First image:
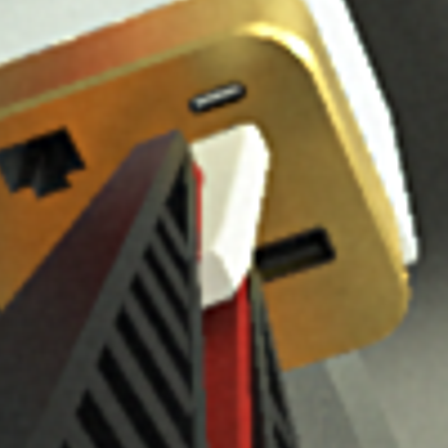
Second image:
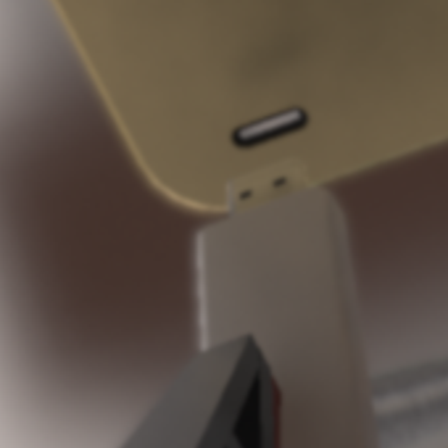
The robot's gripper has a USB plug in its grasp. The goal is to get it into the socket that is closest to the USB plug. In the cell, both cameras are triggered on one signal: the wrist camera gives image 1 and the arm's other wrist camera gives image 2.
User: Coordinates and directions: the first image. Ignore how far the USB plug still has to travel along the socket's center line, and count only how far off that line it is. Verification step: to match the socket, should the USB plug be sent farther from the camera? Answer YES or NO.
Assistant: NO
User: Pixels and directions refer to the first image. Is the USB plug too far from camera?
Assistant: Yes
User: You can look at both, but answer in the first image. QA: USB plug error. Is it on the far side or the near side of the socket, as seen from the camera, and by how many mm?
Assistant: Far side, 1 mm
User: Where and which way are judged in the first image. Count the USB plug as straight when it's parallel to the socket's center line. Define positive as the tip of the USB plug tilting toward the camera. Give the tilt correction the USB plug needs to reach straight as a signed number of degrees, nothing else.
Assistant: 10
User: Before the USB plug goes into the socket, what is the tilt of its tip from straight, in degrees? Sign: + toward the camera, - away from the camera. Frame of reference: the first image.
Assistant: -10°
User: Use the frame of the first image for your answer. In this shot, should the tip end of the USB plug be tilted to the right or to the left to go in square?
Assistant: It should be tilted to the left.
